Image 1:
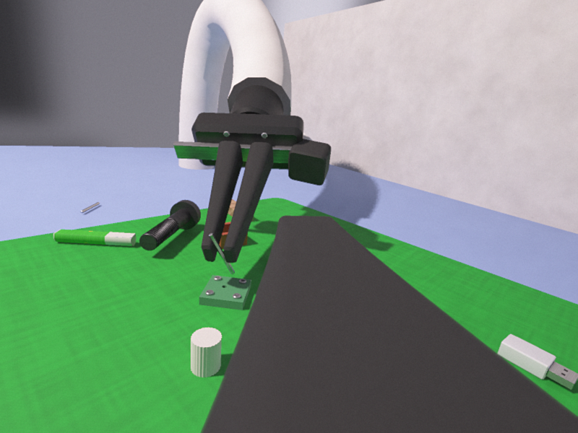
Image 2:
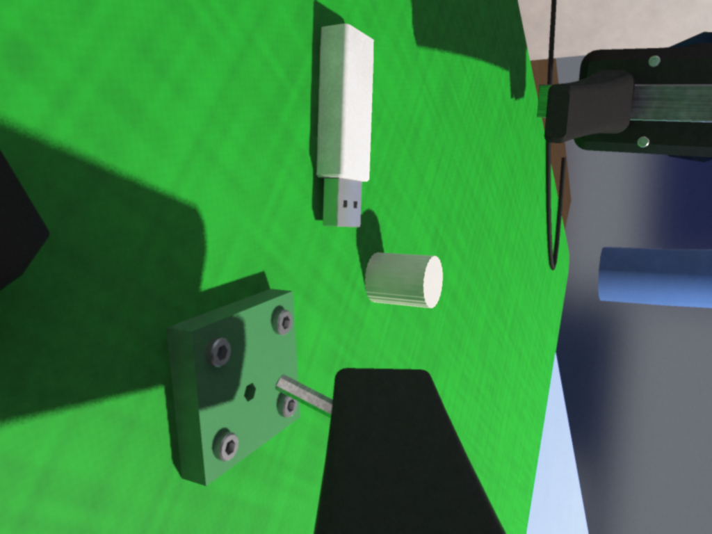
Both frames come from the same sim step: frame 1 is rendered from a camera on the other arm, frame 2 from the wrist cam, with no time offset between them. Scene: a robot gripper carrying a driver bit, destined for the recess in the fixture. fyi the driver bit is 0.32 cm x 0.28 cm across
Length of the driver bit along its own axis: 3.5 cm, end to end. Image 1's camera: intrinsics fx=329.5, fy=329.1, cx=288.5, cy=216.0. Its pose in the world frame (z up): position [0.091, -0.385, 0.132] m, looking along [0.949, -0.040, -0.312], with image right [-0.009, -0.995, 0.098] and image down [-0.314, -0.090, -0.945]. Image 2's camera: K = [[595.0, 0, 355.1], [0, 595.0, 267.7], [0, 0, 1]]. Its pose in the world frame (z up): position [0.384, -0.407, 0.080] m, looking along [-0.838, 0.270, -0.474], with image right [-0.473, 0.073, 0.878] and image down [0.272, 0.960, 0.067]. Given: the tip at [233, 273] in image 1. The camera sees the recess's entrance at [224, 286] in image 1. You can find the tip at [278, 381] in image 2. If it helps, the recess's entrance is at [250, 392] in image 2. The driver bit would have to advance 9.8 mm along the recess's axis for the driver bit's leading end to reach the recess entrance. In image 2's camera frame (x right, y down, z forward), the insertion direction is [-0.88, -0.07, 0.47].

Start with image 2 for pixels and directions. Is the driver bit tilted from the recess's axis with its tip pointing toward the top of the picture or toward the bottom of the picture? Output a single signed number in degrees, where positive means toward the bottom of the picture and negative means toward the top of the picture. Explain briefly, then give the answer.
Tip at [278, 381]
10 mm back along its center line: [326, 406]
If it were straight, that would be at [324, 390]
The difference has a component of 15.2 px toward the bottom of the picture
At about 5.63 px/mm, that's 15.2 / 5.63 = 2.7 mm
Its tail end leans asin(2.7 / 10) = 16° that way, so its tip points toward the top of the picture
Final answer: -16
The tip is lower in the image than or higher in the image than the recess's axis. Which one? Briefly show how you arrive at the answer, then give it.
Tip at [278, 381], recess at [250, 392]
Gap along the axis ≈ 9.8 mm
Pushed straight in, it lands at [237, 373]
Its miss has a component of 15.9 px toward the top of the picture
Scale that way ≈ 5.17 px/mm
Offset = 15.9 / 5.17 = 3.1 mm
Final answer: Higher
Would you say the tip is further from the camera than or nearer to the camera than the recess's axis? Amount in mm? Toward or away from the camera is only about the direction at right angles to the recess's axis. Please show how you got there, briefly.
Image 2: tip at [278, 381], recess at [250, 392]
Image 1: tip at [233, 273], recess at [224, 286]
Let g be the gap along the axis, d the offset away from image 2's camera, and s the offset downward in image 2
s ≈ -3.1 mm
In image 2 it looks 4.7 mm out along the axis: 0.8 g + 0.59 d + 0.01 s = 4.7
In image 1 it looks 9.5 mm out along the axis: 0.86 g - 0.39 d + 0.34 s = 9.5
Solving: g = 9.9 mm, d = -5.3 mm
Final answer: 5.3 mm nearer
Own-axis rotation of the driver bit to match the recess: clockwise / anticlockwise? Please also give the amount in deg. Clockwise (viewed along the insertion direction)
0 degrees
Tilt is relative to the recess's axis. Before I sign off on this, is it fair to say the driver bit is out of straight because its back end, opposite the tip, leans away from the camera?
Yes
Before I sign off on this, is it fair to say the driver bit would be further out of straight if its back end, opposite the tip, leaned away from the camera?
Yes
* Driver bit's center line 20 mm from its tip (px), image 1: [220, 252]
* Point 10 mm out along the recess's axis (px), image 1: [224, 274]
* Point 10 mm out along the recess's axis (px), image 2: [291, 400]
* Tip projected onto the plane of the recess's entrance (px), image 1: [232, 285]
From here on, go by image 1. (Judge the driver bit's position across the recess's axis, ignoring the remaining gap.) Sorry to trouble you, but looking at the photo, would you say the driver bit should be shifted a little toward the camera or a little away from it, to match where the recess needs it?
toward
